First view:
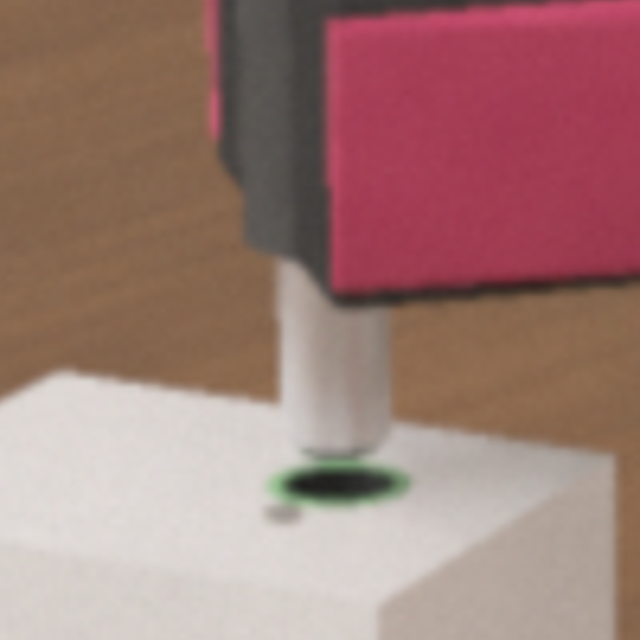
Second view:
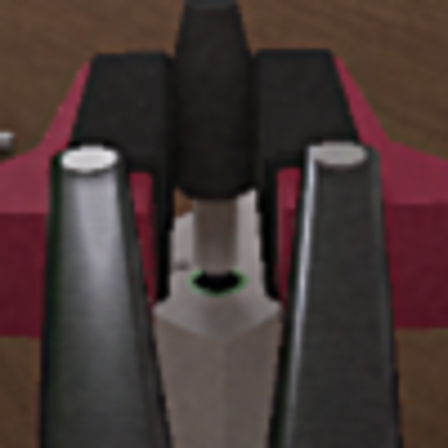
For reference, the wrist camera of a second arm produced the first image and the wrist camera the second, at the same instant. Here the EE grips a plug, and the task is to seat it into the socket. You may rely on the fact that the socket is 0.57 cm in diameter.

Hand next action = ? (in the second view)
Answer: It's lined up and straight, so guide it straight in.
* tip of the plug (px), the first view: [337, 449]
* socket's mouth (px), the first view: [338, 484]
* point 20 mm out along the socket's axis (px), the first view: [331, 93]
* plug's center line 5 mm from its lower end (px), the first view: [335, 353]
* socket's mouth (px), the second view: [217, 280]
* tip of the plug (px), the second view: [216, 267]
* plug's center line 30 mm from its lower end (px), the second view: [211, 29]
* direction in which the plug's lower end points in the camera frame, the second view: [0.03, 0.95, 0.32]
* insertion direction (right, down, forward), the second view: [0.03, 0.95, 0.32]
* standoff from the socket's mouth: 1.9 mm
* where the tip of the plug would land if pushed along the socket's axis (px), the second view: [216, 280]
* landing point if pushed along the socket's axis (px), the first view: [338, 485]
